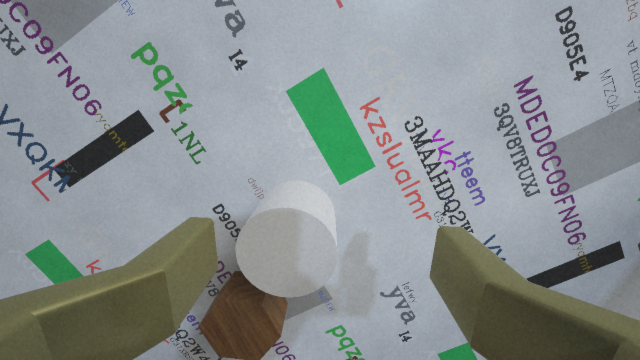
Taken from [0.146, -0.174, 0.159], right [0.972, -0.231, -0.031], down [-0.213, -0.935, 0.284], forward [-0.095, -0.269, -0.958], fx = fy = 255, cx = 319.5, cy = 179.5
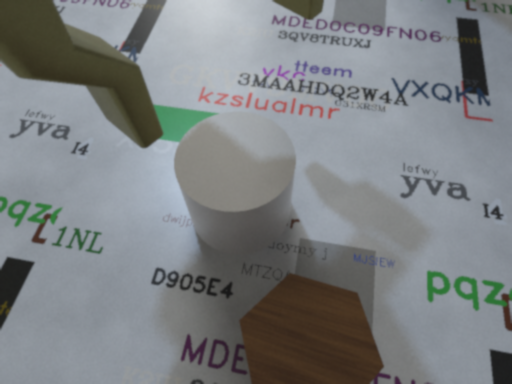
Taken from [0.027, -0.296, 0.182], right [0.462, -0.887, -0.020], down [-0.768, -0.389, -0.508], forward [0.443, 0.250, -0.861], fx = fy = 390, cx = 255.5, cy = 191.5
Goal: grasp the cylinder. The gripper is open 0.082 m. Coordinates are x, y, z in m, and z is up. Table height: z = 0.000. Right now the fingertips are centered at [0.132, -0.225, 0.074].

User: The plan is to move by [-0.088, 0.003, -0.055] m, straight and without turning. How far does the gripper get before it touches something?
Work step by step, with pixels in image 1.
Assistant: Path of the gripper's tip: [323, 249] to [184, 223]
Height above the table: 0.074 m to 0.020 m
After 0.055 m, a finger hits the cylinder at [330, 231].
Answer: About 0.055 m

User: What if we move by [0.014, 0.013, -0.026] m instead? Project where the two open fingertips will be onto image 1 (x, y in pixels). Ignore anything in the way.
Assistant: [259, 185] and [439, 191]

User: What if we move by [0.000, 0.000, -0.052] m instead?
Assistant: [254, 197] and [397, 202]

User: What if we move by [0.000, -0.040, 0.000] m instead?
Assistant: [248, 327] and [443, 336]
